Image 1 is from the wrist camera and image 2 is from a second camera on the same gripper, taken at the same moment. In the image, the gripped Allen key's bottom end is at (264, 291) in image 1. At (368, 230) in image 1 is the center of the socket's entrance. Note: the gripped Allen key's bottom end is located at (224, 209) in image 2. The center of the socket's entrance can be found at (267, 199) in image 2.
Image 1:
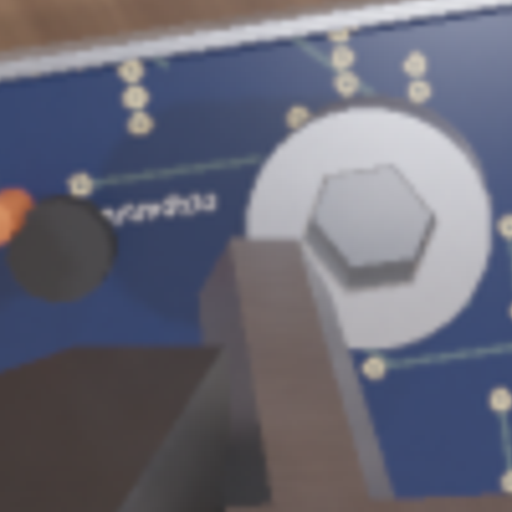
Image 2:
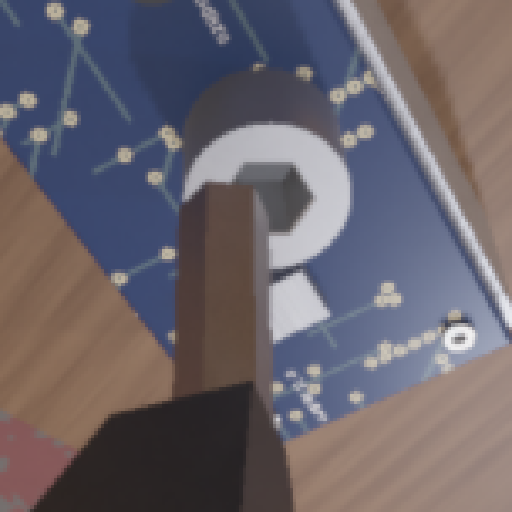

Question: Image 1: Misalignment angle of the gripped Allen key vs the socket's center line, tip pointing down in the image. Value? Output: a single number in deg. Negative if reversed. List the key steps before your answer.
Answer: Tip at (264, 291)
30 mm back along its center line: (294, 440)
If it were straight, that would be at (212, 391)
The difference has a component of 51.0 px down in the image
At about 17.83 px/mm, that's 51.0 / 17.83 = 2.9 mm
Its tail end leans asin(2.9 / 30) = 6° that way, so its tip points up in the image
So: -6

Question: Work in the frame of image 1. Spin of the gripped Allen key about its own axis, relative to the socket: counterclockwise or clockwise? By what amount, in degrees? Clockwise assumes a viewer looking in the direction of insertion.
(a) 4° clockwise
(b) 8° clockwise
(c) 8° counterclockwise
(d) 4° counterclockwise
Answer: b

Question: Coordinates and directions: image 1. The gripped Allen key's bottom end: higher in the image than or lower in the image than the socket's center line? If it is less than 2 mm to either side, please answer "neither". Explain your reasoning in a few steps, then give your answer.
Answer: Tip at (264, 291), socket at (368, 230)
Gap along the axis ≈ 10.1 mm
Pushed straight in, it lands at (277, 266)
Its miss has a component of 35.9 px down in the image
Scale that way ≈ 13.6 px/mm
Offset = 35.9 / 13.6 = 2.6 mm
So: Lower

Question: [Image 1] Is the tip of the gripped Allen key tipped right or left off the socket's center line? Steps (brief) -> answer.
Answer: Tip at (264, 291)
30 mm back along its center line: (294, 440)
If it were straight, that would be at (212, 391)
The difference has a component of 80.0 px right
At about 18.32 px/mm, that's 80.0 / 18.32 = 4.4 mm
Its tail end leans asin(4.4 / 30) = 8° that way, so its tip points left
So: Left
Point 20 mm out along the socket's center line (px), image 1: (354, 278)
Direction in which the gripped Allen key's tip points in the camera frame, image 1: [-0.14, -0.27, 0.95]
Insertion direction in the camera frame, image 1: [0.00, -0.18, 0.98]
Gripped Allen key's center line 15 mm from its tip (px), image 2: (223, 323)
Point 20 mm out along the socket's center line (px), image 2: (279, 314)
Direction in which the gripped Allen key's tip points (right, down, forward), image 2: [-0.02, -0.82, 0.58]
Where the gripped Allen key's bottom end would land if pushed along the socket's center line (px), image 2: (221, 155)
